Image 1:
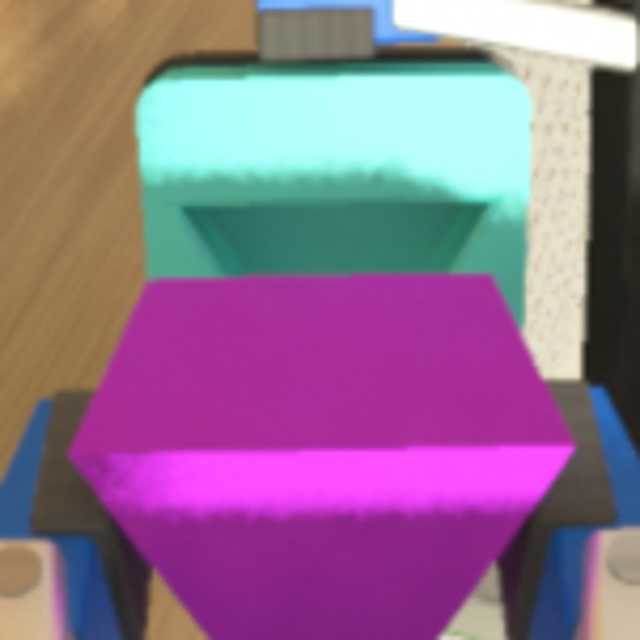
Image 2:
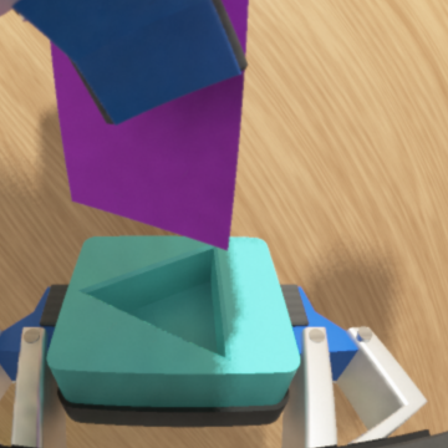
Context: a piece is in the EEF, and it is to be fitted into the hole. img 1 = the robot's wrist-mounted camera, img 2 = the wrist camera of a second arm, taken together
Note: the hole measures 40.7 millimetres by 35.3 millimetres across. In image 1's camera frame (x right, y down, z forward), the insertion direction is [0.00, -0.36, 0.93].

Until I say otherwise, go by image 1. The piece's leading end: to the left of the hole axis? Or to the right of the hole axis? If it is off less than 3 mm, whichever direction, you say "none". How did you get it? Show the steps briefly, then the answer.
Leading end at [321, 368], hole at [337, 291]
Gap along the axis ≈ 25.4 mm
Pushed straight in, it lands at [319, 300]
Its miss has a component of 18.2 px to the left
Scale that way ≈ 7.56 px/mm
Offset = 18.2 / 7.56 = 2.4 mm
=> none
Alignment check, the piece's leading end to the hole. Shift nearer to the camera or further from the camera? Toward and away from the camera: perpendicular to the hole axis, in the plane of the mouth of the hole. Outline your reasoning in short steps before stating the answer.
Image 1: leading end at [321, 368], hole at [337, 291]
Image 2: leading end at [168, 199], hole at [174, 291]
Let g be the gap along the axis, d the offset away from image 1's camera, and s the offset to the right in image 1
s ≈ -2.4 mm
In image 1 it looks 8.5 mm out along the axis: 0.29 g + 0.96 d + 0.02 s = 8.5
In image 2 it looks 20.1 mm out along the axis: 0.73 g - 0.01 d - 0.69 s = 20.1
Solving: g = 25.3 mm, d = 1.3 mm
=> Nearer
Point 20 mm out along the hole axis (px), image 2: [174, 225]
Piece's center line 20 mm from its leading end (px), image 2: [167, 110]
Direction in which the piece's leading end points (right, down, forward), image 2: [0.00, 0.74, 0.67]
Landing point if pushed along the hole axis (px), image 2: [169, 285]
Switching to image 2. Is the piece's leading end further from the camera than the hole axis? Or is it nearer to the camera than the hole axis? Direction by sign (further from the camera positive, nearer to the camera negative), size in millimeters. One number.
2.4
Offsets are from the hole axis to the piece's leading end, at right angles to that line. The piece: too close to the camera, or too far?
Too far
